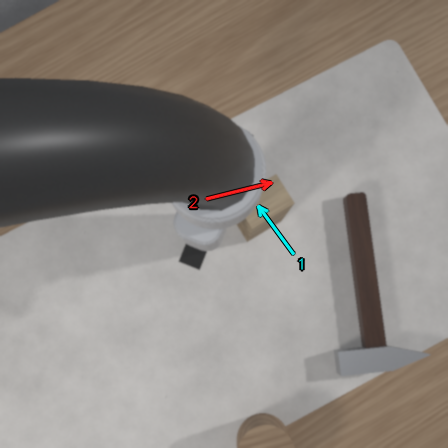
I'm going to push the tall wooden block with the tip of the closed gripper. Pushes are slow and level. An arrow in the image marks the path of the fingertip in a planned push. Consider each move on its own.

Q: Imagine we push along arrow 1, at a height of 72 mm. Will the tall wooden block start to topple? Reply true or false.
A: true

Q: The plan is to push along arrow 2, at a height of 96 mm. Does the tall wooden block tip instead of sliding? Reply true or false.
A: true
